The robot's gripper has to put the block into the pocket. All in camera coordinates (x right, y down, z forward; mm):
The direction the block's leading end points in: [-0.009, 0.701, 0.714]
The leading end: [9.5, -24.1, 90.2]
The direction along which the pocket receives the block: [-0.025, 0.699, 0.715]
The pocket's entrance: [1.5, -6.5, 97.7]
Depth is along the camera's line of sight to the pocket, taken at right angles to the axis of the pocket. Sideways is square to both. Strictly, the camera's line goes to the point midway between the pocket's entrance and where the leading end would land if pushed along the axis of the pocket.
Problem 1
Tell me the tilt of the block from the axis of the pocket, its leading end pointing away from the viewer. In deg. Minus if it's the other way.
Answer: 0
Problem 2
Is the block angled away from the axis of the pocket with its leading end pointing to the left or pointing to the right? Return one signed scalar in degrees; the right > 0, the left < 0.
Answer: 1
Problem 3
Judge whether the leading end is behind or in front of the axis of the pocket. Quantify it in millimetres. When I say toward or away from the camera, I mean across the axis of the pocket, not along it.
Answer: behind, 8 mm
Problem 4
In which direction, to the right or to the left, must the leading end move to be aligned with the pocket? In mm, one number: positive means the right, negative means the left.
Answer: -7
